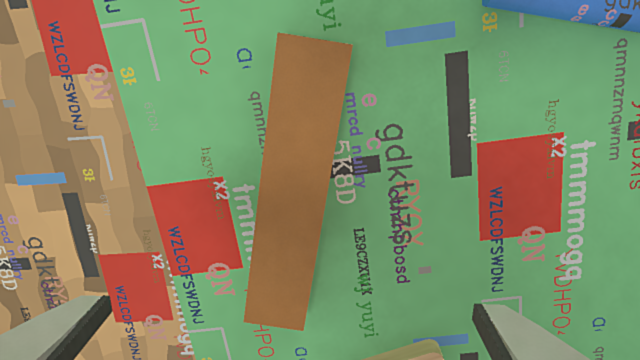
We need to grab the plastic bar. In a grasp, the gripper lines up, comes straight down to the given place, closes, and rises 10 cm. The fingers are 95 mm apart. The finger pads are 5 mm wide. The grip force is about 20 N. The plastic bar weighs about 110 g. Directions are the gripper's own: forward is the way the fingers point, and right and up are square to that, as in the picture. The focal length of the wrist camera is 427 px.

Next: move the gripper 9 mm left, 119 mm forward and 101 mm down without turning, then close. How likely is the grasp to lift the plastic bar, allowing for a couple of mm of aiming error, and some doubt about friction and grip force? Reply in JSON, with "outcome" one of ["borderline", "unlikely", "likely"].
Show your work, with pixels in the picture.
Open fingertips: [219, 330] and [376, 333]
Their height above the table: 8 mm
Way in: clear.
Between the pads: nothing. They close 10 mm to the side of it.
Answer: {"outcome": "unlikely"}

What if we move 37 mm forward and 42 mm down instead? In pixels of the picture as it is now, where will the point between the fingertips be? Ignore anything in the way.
[301, 343]

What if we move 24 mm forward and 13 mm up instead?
[297, 224]

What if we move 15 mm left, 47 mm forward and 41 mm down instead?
[265, 322]
